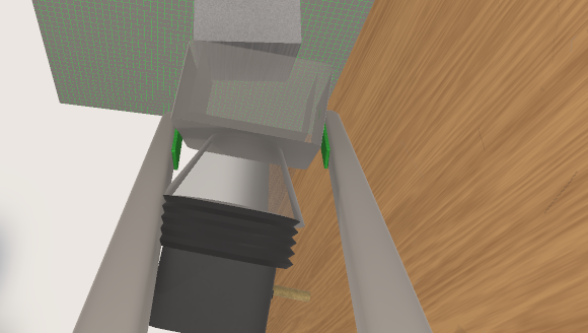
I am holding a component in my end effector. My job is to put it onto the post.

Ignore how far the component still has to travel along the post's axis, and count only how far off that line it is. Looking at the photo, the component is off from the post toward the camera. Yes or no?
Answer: Yes
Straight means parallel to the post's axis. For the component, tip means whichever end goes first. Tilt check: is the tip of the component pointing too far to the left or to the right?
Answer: right
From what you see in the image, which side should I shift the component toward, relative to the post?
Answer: The left
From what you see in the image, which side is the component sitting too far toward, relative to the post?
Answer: The right
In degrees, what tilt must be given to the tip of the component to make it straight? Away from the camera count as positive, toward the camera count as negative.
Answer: +2°
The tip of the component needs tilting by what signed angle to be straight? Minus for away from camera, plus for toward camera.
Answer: -2°
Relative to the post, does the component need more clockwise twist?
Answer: Yes.
